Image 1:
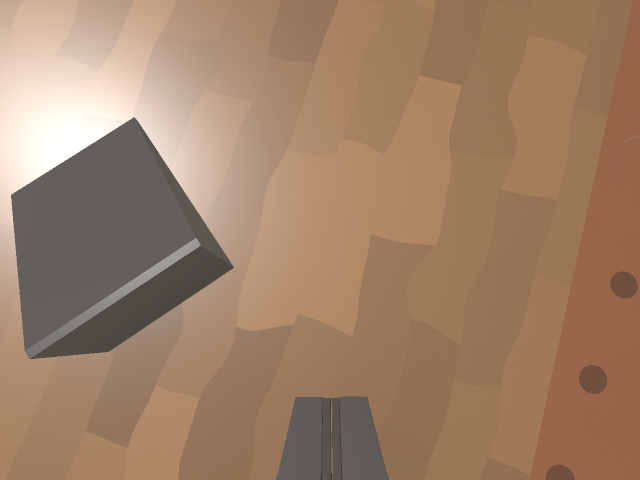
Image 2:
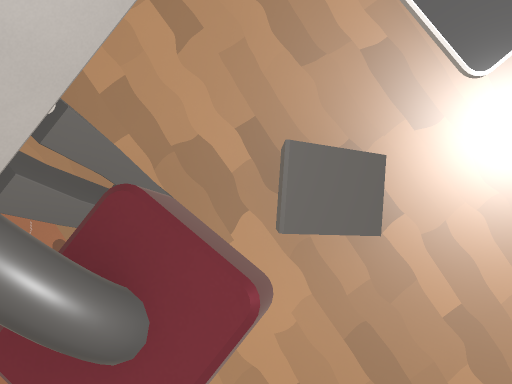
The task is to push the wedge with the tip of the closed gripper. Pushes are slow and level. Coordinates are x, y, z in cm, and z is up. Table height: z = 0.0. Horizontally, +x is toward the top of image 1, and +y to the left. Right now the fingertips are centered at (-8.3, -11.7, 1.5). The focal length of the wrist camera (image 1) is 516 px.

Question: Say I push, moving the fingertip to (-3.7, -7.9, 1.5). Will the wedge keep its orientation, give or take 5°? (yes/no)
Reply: no

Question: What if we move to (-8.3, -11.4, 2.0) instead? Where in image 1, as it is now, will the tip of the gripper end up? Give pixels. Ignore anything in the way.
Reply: (319, 440)

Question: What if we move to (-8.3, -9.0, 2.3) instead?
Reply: (213, 443)
